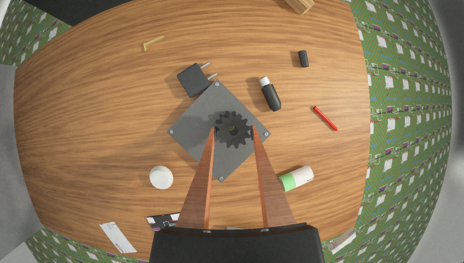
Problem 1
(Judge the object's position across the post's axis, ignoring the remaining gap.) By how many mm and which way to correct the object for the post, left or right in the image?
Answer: 3 mm left

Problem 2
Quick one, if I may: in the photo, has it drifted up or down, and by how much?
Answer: Down, 3 mm

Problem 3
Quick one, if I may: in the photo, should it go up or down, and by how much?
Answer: Up, 3 mm

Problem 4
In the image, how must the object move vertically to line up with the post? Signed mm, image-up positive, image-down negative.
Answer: +3 mm
